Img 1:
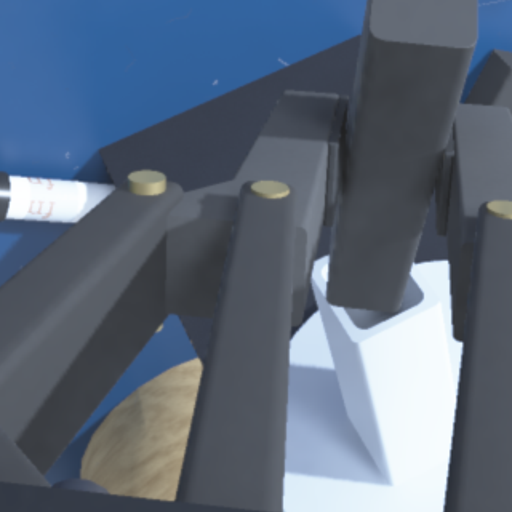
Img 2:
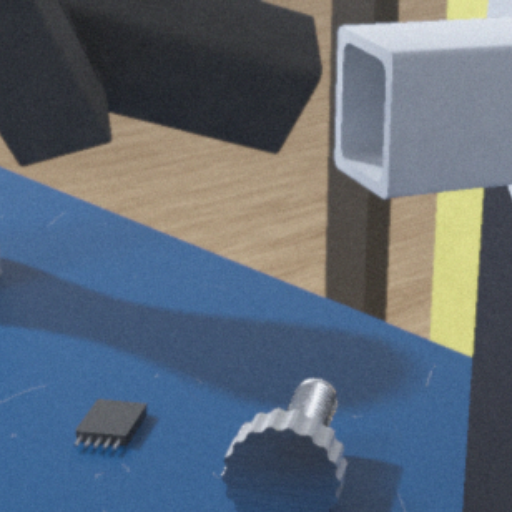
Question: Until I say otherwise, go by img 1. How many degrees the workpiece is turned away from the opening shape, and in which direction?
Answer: 30° clockwise
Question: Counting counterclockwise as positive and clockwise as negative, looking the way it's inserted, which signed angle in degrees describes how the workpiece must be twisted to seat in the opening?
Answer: 30°
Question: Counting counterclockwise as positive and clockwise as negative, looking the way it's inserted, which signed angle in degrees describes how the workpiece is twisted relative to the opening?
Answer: -30°
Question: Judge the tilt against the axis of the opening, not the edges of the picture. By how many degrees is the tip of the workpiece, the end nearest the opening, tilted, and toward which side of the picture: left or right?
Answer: 11° to the left
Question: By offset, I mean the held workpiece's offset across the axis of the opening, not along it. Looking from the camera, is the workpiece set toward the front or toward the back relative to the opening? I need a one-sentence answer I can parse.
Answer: It is set toward the front.
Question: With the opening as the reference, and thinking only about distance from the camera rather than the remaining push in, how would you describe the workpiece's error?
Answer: Closer to the camera than the target
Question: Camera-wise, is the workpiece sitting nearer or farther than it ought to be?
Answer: nearer
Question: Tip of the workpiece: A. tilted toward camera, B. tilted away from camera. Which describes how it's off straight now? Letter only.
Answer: B
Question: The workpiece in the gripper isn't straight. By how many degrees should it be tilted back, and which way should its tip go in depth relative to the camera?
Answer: 14°, tip toward the camera
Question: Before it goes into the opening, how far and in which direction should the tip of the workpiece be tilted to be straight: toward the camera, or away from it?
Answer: 14° toward the camera
